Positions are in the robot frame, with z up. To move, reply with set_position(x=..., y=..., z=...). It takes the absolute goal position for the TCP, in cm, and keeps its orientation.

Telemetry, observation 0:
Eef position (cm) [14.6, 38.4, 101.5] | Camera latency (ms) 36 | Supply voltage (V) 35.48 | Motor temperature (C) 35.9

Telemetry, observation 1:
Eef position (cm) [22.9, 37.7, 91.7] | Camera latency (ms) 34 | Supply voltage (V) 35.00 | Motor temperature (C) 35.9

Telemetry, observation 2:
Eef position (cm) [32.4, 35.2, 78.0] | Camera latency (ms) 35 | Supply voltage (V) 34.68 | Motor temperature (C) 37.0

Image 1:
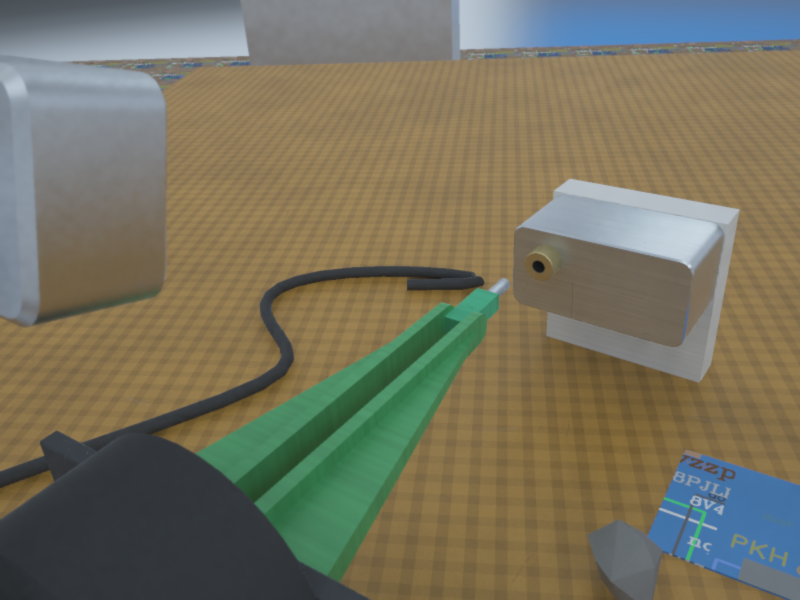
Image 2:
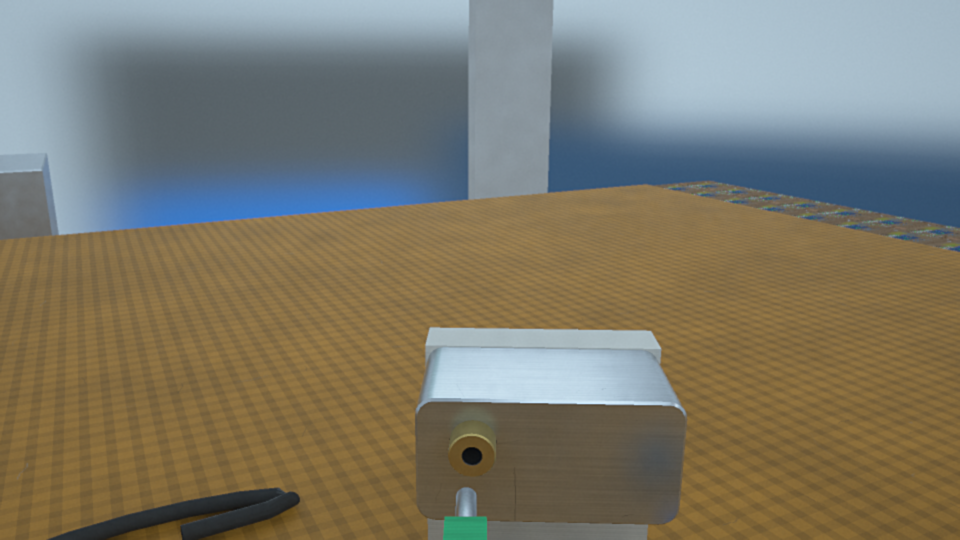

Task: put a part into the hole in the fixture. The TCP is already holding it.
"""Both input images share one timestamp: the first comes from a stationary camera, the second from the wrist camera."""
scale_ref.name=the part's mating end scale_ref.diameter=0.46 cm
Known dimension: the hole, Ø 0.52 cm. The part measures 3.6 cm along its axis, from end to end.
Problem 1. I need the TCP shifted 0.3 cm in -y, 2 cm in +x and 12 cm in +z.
set_position(x=34.4, y=34.9, z=90.0)
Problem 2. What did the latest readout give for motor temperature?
37.0 C
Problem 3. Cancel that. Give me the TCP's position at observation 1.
[22.9, 37.7, 91.7]
